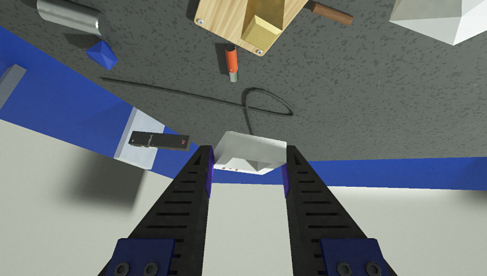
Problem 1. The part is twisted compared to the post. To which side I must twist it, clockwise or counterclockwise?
Clockwise

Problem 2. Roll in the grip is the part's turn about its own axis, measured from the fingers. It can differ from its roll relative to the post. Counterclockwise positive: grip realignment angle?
+19.2°

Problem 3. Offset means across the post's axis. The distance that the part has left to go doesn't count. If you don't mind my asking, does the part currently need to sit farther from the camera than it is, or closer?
closer

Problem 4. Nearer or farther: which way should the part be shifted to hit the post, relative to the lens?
Nearer

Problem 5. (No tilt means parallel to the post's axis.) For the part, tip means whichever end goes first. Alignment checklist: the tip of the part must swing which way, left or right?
right
